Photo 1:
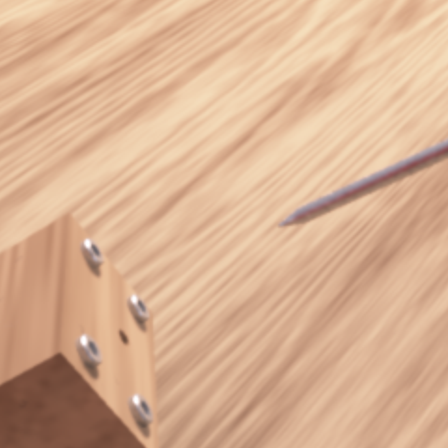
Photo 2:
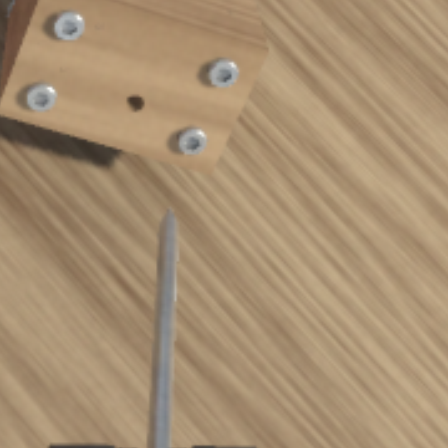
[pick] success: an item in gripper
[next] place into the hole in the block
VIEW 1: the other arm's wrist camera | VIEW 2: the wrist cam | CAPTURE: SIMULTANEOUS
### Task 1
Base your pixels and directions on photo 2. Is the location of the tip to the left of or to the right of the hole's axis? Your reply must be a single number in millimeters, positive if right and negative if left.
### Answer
4
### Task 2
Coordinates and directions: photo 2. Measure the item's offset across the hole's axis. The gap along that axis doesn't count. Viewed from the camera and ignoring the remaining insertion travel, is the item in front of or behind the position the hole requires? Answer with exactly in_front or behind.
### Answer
in_front
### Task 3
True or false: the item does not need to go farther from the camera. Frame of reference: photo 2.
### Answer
False
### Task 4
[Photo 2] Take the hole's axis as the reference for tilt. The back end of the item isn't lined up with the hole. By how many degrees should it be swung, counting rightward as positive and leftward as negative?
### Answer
+5.1°
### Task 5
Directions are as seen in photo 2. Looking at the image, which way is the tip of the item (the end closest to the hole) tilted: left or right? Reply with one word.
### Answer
right
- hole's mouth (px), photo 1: (124, 338)
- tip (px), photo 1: (278, 226)
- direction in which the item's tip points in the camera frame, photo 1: [-0.82, 0.41, 0.40]
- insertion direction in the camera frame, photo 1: [-0.81, 0.47, 0.35]
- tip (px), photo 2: (169, 207)
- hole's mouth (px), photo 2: (134, 103)
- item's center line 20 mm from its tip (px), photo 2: (165, 311)
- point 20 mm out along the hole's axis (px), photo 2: (139, 178)
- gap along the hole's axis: 29 mm
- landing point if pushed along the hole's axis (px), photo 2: (157, 95)
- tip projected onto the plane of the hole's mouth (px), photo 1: (114, 315)
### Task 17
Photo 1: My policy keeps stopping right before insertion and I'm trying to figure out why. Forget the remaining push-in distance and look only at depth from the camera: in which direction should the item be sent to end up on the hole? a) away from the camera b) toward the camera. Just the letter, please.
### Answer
b
